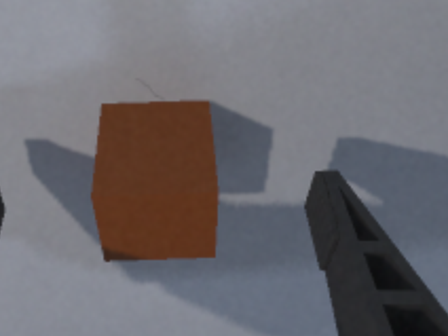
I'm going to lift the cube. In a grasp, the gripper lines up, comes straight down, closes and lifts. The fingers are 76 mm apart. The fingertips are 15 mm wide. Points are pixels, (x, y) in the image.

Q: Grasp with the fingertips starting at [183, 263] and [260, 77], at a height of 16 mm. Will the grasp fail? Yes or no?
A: No
